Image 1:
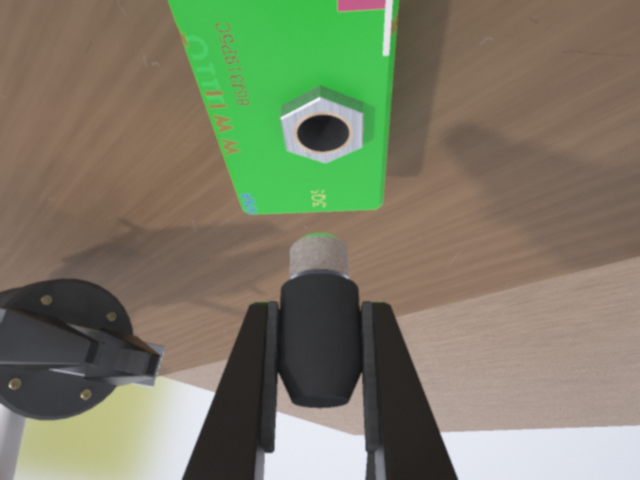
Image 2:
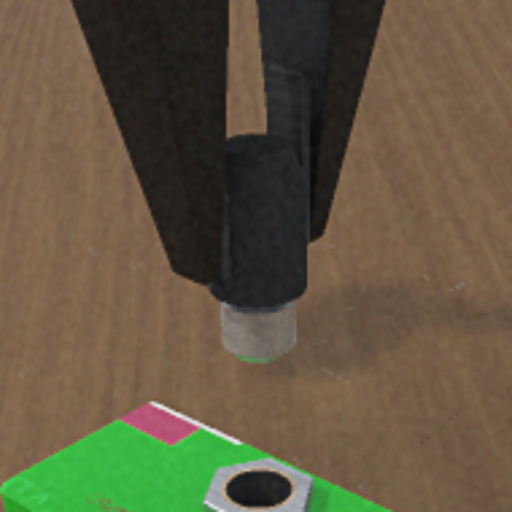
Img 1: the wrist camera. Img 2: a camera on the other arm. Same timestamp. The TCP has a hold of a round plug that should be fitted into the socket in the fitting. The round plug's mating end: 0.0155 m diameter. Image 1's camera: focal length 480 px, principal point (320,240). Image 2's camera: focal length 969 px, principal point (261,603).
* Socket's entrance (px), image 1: (323,133)
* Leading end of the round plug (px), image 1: (319,243)
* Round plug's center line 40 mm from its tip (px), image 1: (320,396)
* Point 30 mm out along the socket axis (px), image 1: (323,215)
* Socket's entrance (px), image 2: (258,488)
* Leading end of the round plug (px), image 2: (259,350)
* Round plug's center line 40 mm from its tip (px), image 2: (254,150)
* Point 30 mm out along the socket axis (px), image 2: (255,375)
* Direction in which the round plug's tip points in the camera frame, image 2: [0.02, 0.75, 0.66]
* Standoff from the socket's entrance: 37.2 mm
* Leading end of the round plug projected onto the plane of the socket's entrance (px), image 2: (263,495)
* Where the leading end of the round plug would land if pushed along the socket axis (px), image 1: (319,139)
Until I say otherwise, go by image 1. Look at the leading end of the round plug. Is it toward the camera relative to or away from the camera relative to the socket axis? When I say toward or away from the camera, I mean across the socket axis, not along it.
Away
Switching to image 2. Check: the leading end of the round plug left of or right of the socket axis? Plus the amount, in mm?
Right, 0.9 mm
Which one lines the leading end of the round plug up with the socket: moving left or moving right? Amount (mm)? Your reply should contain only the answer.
Left, 0.9 mm
